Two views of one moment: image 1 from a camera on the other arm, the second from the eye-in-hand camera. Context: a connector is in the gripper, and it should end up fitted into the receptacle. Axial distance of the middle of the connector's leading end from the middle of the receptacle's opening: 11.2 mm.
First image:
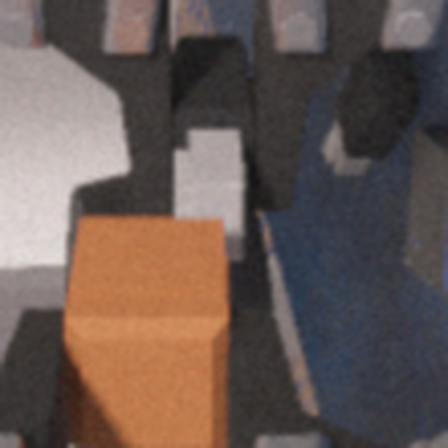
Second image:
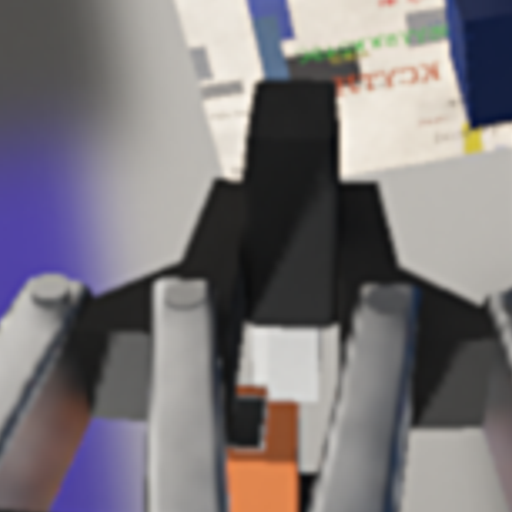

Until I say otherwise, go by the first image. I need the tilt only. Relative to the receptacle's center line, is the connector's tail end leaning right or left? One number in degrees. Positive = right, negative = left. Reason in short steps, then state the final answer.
Leading end at (216, 223)
30 mm back along its center line: (211, 115)
If it were straight, that would be at (214, 128)
The difference has a component of 3.1 px left
At about 6.68 px/mm, that's 3.1 / 6.68 = 0.5 mm
Its tail end leans asin(0.5 / 30) = 1° that way, so its leading end points right
So: -1
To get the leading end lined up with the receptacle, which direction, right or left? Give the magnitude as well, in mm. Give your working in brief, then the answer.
Leading end at (216, 223), receptacle at (153, 280)
Gap along the axis ≈ 11.2 mm
Pushed straight in, it lands at (218, 267)
Its miss has a component of 65.0 px right
Scale that way ≈ 8.21 px/mm
Offset = 65.0 / 8.21 = 7.9 mm
So: Left, 7.9 mm
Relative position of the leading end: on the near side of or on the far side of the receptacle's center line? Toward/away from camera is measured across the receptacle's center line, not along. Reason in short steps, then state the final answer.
The first image: leading end at (216, 223), receptacle at (153, 280)
The second image: leading end at (294, 373), receptacle at (240, 421)
Let g be the gap along the axis, d the offset away from the first image's camera, and s the offset to the right in the first image
s ≈ 7.9 mm
In the first image it looks 7.8 mm out along the axis: 0.51 g - 0.86 d + 0.04 s = 7.8
In the second image it looks 6.7 mm out along the axis: 0.76 g + 0.65 d - 0.05 s = 6.7
Solving: g = 11.1 mm, d = -2.1 mm
So: Near side
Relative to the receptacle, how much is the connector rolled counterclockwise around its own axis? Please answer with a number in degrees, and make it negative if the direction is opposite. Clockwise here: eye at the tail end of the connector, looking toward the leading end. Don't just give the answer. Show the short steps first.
Across its leading end, its midline runs from (182, 224) to (251, 223)
Matched to the receptacle, that would run from (182, 224) to (251, 223)
So it's rolled about 0°
So: 0
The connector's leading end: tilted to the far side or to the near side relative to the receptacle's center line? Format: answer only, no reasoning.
Far side
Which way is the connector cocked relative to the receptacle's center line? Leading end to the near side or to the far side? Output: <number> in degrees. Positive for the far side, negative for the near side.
+4
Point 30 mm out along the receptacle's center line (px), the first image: (159, 172)
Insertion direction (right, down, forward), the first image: [0.00, 0.35, -0.94]
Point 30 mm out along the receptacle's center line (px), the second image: (237, 253)
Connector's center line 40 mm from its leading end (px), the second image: (293, 128)
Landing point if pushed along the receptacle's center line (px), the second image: (294, 432)
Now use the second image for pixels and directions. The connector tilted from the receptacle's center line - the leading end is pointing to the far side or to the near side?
Far side
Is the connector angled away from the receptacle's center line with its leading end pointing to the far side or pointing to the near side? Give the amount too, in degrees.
Far side, 4°
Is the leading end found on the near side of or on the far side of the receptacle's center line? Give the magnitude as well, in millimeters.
Near side, 2.4 mm
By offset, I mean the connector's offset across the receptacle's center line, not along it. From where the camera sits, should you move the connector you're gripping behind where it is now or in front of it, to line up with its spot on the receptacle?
Behind
